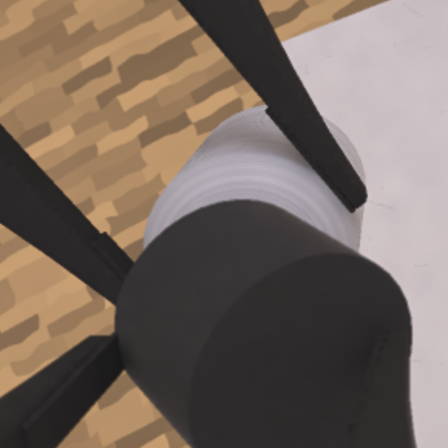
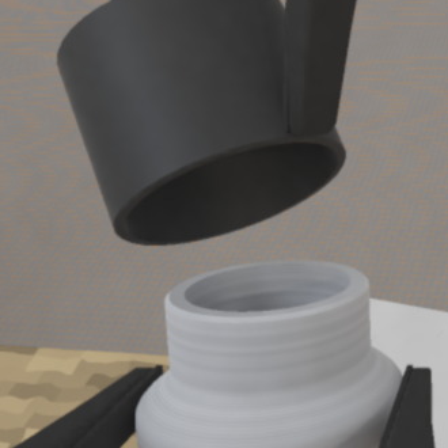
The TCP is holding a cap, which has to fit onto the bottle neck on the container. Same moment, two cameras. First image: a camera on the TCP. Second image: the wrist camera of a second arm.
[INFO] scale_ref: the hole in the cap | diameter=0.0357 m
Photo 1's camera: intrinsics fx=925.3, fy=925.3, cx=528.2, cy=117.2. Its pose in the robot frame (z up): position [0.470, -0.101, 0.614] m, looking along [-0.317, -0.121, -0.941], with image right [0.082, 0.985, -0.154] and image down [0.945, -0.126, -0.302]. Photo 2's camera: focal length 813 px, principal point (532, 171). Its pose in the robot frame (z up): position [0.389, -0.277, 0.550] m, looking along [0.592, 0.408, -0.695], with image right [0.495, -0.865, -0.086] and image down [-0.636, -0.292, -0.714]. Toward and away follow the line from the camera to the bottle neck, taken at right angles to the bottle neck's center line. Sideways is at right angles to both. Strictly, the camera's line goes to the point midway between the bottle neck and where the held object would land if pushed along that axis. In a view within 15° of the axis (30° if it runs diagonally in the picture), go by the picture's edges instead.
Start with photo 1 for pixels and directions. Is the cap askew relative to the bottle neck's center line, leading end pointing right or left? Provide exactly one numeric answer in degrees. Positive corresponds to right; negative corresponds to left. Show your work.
Leading end at (225, 303)
30 mm back along its center line: (308, 371)
If it were straight, that would be at (188, 387)
The difference has a component of 105.5 px right
At about 6.66 px/mm, that's 105.5 / 6.66 = 15.8 mm
Its tail end leans asin(15.8 / 30) = 32° that way, so its leading end points left
Answer: -32

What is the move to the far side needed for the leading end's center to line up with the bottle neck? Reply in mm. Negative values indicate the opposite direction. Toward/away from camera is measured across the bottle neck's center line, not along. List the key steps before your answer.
Photo 1: leading end at (225, 303), bottle neck at (237, 289)
Photo 2: leading end at (237, 194), bottle neck at (270, 285)
Let g be the gap along the axis, d the offset away from photo 1's camera, and s the offset to the right in photo 1
s ≈ -1.0 mm
In photo 1 it looks 2.9 mm out along the axis: 0.42 g + 0.91 d + 0.01 s = 2.9
In photo 2 it looks 15.7 mm out along the axis: 0.96 g + 0.05 d + 0.28 s = 15.7
Solving: g = 16.9 mm, d = -4.6 mm
Answer: 4.6

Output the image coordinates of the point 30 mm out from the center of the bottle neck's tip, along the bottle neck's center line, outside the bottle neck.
(206, 362)

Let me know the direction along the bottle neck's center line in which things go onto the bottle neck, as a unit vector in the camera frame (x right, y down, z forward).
[-0.14, -0.23, 0.96]

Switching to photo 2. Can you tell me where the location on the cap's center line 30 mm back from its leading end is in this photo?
(179, 46)

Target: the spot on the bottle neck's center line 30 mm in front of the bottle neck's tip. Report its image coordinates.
(260, 115)

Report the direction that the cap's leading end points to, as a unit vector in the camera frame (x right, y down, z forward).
[0.43, 0.88, -0.23]

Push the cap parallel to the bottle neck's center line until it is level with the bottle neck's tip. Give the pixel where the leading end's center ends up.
(243, 290)

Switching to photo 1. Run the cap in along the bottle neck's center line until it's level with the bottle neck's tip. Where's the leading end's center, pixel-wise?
(240, 267)
